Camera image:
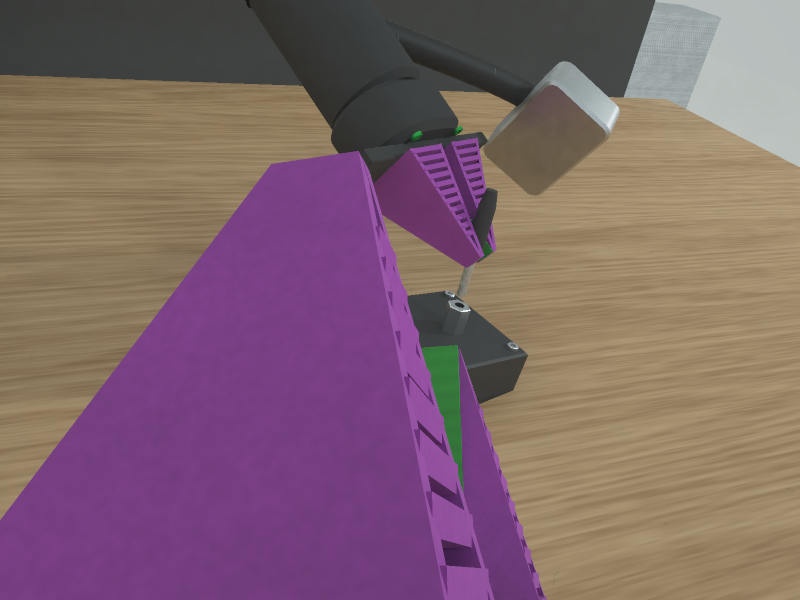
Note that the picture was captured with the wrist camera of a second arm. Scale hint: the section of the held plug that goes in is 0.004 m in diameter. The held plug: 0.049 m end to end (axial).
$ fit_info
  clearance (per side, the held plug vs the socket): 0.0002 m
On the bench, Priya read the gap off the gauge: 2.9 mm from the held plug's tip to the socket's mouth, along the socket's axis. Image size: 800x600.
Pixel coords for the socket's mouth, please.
(459, 305)
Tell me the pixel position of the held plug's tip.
(460, 296)
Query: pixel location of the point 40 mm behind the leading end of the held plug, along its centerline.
(486, 210)
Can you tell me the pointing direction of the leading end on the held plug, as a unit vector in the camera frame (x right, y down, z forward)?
[-0.22, 0.87, 0.44]
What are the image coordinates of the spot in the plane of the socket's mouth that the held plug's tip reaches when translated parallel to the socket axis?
(458, 301)
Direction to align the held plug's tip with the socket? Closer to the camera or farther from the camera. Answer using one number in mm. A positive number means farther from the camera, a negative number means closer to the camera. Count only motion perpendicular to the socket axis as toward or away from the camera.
-2.9
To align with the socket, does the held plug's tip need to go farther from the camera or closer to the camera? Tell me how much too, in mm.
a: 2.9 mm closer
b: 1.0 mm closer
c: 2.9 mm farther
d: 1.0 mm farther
a
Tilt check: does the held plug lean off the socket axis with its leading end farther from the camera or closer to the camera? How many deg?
closer, 2°
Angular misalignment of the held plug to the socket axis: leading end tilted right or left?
right
